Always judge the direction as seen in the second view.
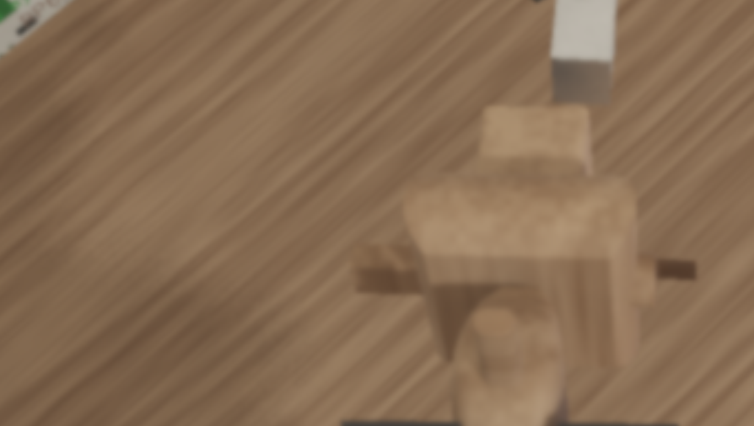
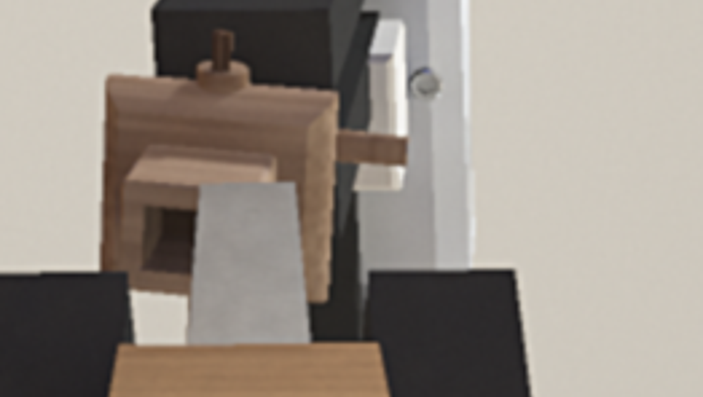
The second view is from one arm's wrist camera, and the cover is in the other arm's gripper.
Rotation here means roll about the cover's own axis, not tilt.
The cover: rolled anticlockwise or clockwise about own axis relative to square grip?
Clockwise

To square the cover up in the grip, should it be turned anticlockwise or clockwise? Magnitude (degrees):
5 degrees anticlockwise
